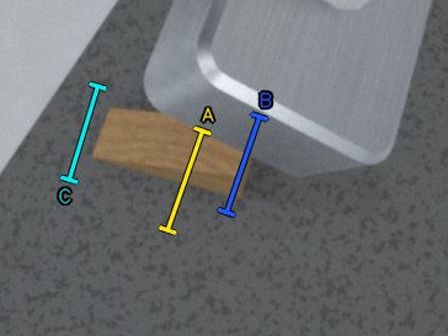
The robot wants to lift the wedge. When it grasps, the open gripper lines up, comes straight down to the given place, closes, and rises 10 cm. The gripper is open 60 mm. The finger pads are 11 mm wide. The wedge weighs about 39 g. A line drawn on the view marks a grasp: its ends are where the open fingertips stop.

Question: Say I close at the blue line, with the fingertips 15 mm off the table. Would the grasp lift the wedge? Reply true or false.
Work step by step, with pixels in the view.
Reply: Open fingertips: [226, 212] and [259, 116]
Way in: clear.
The fingers overlap it by 25 mm from their tips.
Width at the pads: 32 mm
Once gripped, the pads press on it head-on.
Weight: about 39 g
Center of mass: [193, 150], 31 mm horizontally from the middle of where it's gripped
The pads can hold that.
Answer: true
